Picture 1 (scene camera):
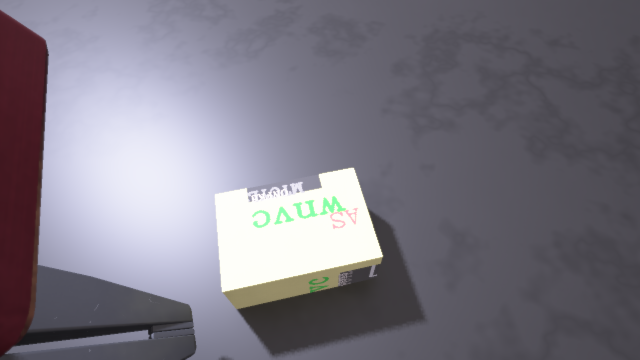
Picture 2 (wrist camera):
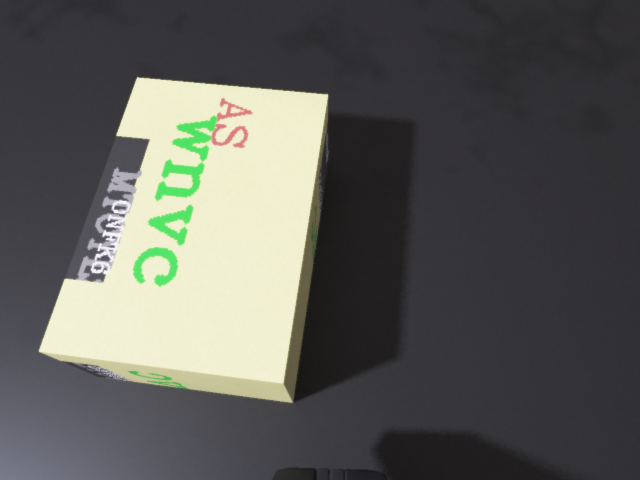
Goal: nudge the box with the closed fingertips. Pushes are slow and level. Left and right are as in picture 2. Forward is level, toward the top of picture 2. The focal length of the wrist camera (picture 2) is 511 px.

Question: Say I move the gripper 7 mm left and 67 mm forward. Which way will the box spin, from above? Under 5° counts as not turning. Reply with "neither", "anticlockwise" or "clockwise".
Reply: anticlockwise
